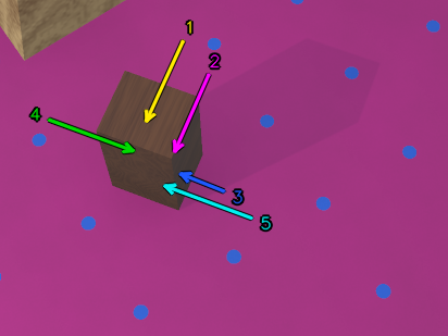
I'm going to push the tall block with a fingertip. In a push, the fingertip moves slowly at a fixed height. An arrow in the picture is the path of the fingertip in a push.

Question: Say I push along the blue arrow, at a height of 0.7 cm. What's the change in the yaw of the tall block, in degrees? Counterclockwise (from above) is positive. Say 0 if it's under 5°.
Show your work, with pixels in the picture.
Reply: The push goes from (223, 191) to (181, 174).
In the picture, it goes mostly left.
The center of mass is at (153, 143). Projected to the push's height, it's at (156, 164).
The push's line passes through the center of mass.
Pushing left, through the center of mass, slides it with almost no turn.
Answer: 0
